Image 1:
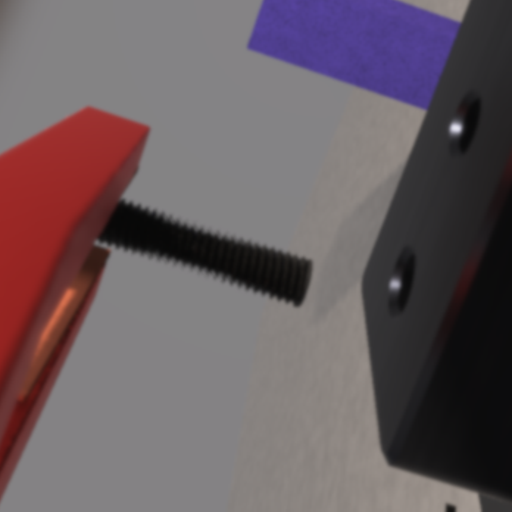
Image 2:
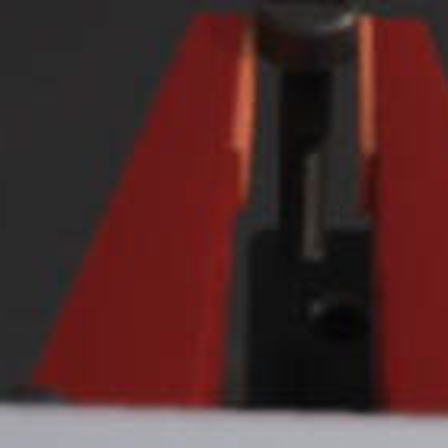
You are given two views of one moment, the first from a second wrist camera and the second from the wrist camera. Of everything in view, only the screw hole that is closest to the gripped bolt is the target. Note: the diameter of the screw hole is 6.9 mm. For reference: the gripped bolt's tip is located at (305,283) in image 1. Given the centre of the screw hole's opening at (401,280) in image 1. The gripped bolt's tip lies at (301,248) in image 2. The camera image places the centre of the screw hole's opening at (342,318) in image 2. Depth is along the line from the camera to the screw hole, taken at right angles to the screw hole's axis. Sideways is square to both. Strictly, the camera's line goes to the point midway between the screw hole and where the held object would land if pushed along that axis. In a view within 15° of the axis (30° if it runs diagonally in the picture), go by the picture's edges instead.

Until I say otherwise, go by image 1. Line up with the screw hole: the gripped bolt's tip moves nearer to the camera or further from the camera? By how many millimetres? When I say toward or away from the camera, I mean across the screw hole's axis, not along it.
Nearer, 4.4 mm

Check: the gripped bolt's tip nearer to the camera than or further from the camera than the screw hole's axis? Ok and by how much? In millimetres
Further, 4.4 mm

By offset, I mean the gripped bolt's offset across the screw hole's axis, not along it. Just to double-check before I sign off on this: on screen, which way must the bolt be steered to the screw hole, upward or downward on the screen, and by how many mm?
Upward, 3.6 mm

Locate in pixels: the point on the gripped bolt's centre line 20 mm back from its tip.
(154,234)

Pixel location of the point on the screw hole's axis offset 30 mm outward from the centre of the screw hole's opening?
(169,205)

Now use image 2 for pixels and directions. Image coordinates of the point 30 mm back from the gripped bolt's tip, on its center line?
(306,50)

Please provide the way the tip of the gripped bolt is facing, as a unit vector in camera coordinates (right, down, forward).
[-0.02, 0.77, 0.64]

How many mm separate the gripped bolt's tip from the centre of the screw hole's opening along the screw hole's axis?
10.7 mm

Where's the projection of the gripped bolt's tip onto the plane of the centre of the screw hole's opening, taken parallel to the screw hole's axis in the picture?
(299,307)

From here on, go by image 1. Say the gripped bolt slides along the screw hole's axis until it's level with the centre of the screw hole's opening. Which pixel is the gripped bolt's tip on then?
(384,308)
